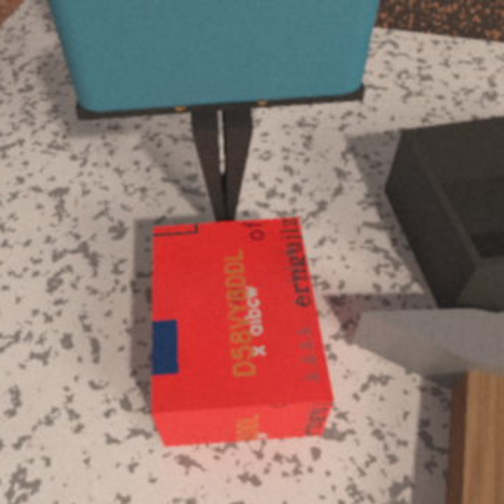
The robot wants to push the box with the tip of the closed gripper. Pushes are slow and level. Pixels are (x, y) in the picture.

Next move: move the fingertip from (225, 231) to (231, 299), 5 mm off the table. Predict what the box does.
It slides along with almost no turn.
